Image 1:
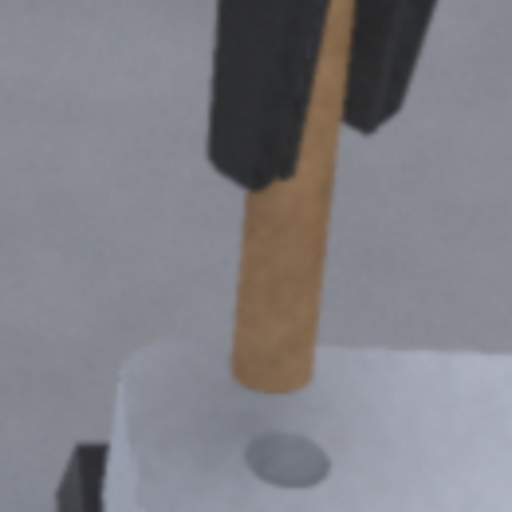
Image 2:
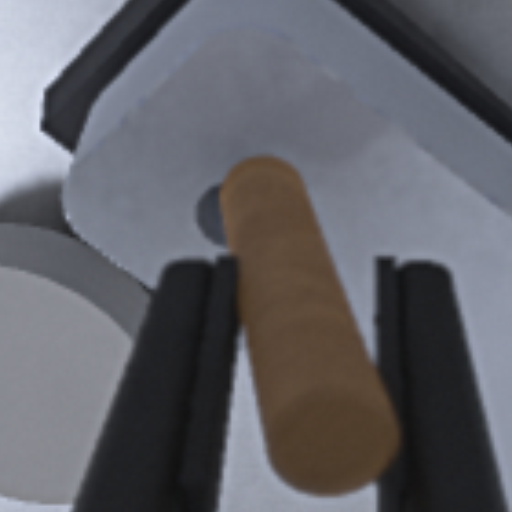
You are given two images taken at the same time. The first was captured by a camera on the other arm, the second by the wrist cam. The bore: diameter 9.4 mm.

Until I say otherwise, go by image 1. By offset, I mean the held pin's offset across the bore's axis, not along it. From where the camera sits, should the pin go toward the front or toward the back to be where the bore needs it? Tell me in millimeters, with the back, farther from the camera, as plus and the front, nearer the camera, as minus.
-6 mm
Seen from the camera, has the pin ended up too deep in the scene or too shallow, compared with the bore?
Too deep
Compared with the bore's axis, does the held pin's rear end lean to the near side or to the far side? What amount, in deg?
Far side, 15°
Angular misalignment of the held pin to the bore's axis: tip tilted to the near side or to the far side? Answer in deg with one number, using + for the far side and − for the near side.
-15
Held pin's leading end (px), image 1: x=270, y=379
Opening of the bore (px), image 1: x=287, y=460
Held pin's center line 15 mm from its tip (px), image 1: x=284, y=243
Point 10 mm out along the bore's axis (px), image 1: x=304, y=386
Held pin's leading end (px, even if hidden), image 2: x=262, y=194
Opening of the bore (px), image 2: x=237, y=216
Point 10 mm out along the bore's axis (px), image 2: x=229, y=269
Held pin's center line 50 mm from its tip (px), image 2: x=328, y=427
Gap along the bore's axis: 5 mm
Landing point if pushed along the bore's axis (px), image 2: x=265, y=168
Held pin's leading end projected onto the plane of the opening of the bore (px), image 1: x=262, y=417
